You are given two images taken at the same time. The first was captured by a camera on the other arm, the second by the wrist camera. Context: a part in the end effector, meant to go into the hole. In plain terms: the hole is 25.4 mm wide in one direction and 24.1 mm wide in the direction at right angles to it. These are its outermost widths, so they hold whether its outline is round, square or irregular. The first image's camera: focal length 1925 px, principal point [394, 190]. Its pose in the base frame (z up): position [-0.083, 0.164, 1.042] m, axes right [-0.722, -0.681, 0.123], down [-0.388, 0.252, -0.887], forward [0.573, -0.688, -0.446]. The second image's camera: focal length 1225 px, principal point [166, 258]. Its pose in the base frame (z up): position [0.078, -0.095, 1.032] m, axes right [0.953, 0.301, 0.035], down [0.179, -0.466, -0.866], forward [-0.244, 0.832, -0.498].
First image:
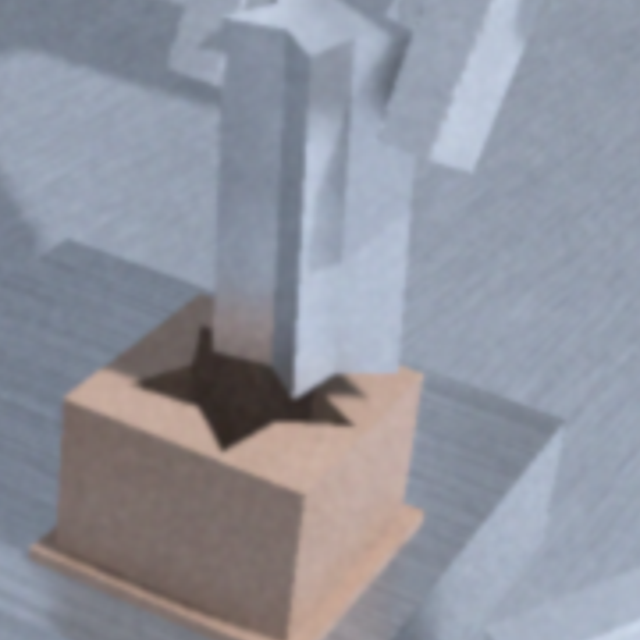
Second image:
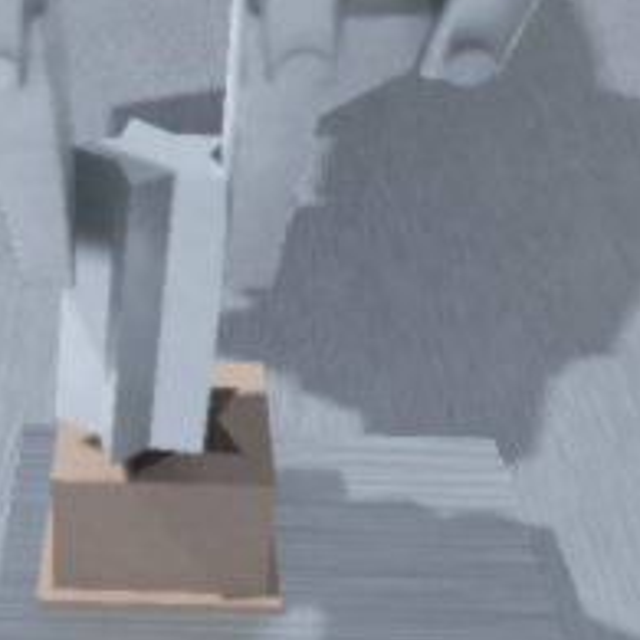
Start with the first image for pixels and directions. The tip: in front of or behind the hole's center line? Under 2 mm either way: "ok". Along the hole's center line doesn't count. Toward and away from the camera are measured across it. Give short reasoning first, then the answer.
The first image: tip at [310, 346], hole at [248, 385]
The second image: tip at [135, 421], hole at [164, 417]
Let g be the gap along the axis, d the offset away from the first image's camera, and s the offset to the right in the first image
s ≈ 6.1 mm
In the first image it looks 5.0 mm out along the axis: 0.84 g + 0.54 d - 0.01 s = 5.0
In the second image it looks -0.7 mm out along the axis: 0.8 g - 0.54 d - 0.27 s = -0.7
Solving: g = 3.7 mm, d = 3.7 mm
=> Behind
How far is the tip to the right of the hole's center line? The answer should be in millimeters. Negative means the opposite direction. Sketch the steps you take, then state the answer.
Tip at [310, 346], hole at [248, 385]
Gap along the axis ≈ 3.7 mm
Pushed straight in, it lands at [306, 374]
Its miss has a component of 56.1 px to the right
Scale that way ≈ 9.12 px/mm
Offset = 56.1 / 9.12 = 6.2 mm
=> 6.2
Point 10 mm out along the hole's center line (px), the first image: [257, 306]
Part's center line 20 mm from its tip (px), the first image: [318, 184]
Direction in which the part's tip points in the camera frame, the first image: [-0.07, 0.89, 0.45]
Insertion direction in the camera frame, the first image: [-0.12, 0.89, 0.45]
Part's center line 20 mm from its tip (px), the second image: [147, 291]
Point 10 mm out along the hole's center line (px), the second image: [167, 357]
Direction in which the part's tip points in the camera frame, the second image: [-0.08, 0.88, 0.47]
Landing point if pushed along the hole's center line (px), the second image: [134, 443]
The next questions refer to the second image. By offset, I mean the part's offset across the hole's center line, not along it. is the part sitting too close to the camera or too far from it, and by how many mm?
too close to the camera, 5.9 mm
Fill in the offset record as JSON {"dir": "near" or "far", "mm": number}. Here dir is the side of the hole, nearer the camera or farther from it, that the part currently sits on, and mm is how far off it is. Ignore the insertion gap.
{"dir": "near", "mm": 5.9}
